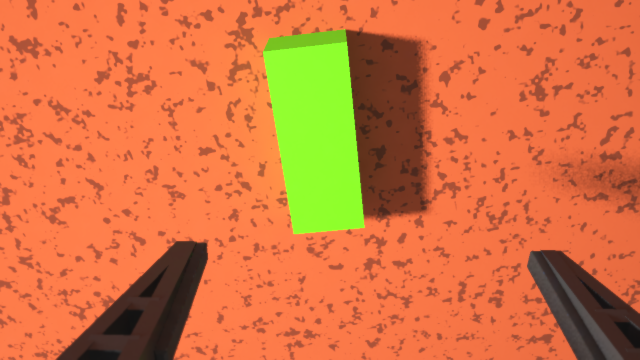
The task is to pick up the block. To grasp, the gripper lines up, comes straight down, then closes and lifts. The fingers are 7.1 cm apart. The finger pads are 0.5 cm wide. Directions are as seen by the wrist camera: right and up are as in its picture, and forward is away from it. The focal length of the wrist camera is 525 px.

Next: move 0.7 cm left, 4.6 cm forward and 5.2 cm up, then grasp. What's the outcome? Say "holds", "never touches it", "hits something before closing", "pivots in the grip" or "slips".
holds

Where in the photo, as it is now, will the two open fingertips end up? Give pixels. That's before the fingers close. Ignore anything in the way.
[217, 63] and [447, 68]

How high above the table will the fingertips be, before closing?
1.6 cm

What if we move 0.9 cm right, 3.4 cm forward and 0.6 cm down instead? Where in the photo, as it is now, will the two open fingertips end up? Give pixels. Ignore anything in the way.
[265, 253] and [513, 259]

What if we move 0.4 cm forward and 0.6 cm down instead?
[211, 272] and [520, 280]
